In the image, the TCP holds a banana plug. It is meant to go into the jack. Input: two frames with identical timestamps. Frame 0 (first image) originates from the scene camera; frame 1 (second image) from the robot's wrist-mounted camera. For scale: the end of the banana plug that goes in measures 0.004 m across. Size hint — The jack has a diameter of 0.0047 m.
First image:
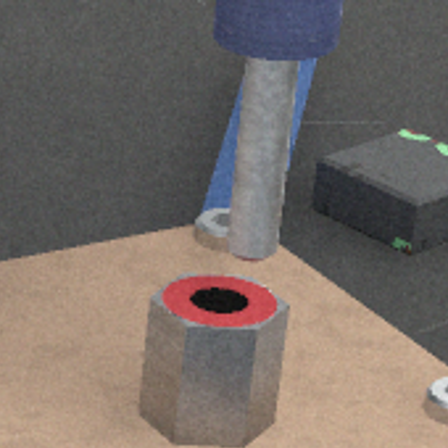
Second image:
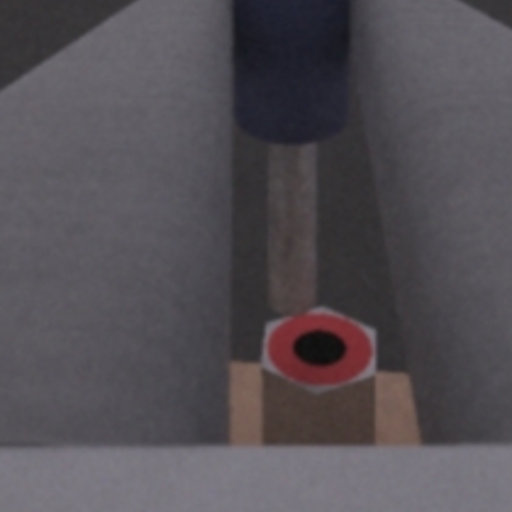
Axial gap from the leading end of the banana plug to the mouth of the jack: 3.7 mm
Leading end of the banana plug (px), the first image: x=250, y=254
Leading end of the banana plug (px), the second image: x=292, y=306
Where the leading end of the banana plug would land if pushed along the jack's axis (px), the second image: x=292, y=345
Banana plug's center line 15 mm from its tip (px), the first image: x=271, y=75
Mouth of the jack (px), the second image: x=319, y=348
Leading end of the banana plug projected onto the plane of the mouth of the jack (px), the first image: x=245, y=296
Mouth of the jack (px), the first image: x=219, y=300
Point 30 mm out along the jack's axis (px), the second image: x=318, y=22
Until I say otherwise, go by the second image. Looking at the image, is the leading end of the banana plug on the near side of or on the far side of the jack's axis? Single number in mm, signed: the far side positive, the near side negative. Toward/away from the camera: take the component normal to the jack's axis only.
+0.3
